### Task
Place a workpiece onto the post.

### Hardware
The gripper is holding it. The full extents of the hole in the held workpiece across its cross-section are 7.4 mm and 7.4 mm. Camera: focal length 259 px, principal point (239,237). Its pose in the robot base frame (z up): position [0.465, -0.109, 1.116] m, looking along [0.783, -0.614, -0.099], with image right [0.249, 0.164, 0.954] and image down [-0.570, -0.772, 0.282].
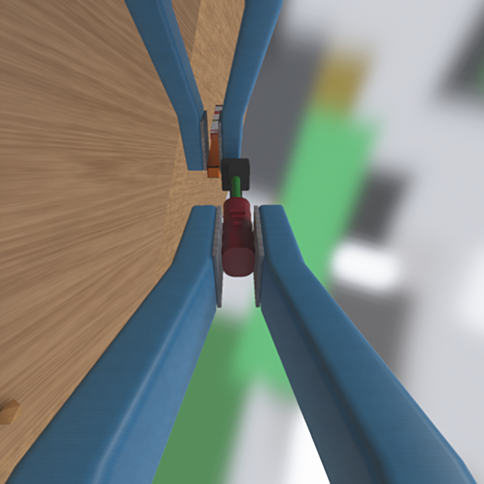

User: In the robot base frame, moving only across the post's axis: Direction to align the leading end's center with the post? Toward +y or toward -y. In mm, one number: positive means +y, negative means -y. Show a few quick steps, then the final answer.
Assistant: Move to the right ≈ -11.6 mm, along [0.27, 0.07, 0.96]
Move further from the camera ≈ 2.5 mm, along [0.02, -1.00, 0.07]
y: -11.6 × 0.07 + 2.5 × -1.0 = -3.3 mm
So: -3.3
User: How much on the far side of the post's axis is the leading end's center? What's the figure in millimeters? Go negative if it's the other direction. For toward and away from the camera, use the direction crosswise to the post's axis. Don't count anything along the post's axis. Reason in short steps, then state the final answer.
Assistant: Leading end at (235,171), post at (213,172)
Gap along the axis ≈ 1.4 mm
Pushed straight on, it lands at (235,170)
Its miss has a component of 4.3 px nearer to the camera
Scale that way ≈ 1.75 px/mm
Offset = 4.3 / 1.75 = 2.5 mm
So: -2.5
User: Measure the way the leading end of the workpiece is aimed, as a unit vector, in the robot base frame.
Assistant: [0.96, -0.02, -0.28]
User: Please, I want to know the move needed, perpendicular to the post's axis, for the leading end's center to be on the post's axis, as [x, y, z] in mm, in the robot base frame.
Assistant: [-3.1, -3.2, -11.0]
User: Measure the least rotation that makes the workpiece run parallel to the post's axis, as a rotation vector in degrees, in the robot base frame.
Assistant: [0, 0, 1]
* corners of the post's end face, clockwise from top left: (208,168), (217,168), (218,177), (208,177)
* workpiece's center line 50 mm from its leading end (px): (237,225)
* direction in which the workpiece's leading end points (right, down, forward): [-0.03, -0.61, 0.79]
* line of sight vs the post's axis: 25 degrees
